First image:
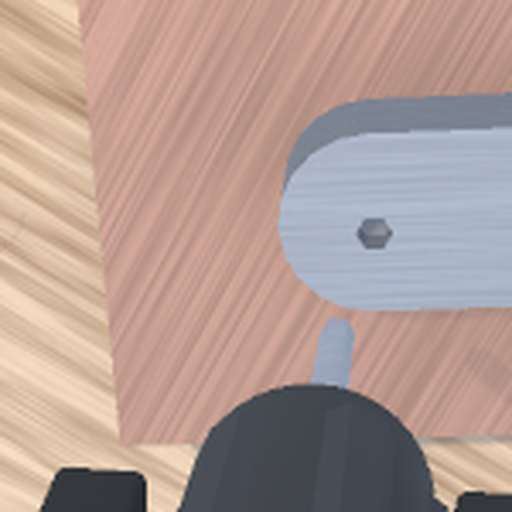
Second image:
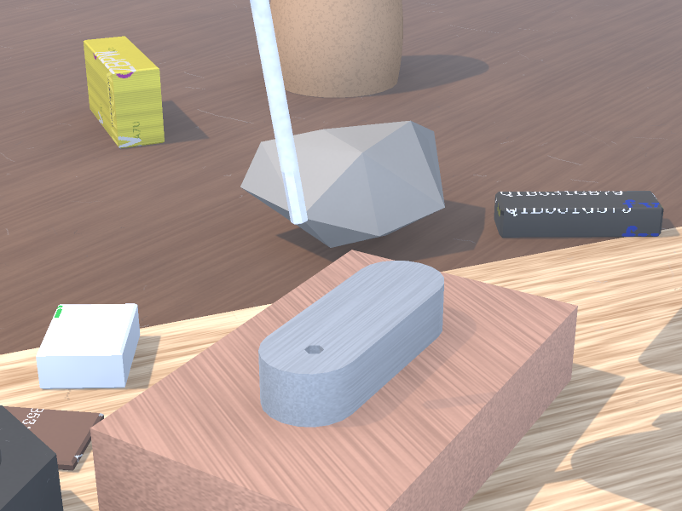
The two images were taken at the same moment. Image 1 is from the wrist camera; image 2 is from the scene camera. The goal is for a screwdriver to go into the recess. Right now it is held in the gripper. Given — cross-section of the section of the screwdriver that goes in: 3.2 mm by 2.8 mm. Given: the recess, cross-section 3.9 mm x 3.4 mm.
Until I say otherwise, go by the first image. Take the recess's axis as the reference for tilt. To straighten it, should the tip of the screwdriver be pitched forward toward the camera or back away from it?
The tip should be pitched forward toward the camera.

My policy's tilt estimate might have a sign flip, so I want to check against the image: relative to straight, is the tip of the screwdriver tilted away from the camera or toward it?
The tip is tilted away from the camera.

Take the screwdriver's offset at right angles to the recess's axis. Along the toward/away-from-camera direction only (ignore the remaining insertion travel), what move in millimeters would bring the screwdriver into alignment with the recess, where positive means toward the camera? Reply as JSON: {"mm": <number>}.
{"mm": -0.6}

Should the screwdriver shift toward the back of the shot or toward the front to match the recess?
Toward the back

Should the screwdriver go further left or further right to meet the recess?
right
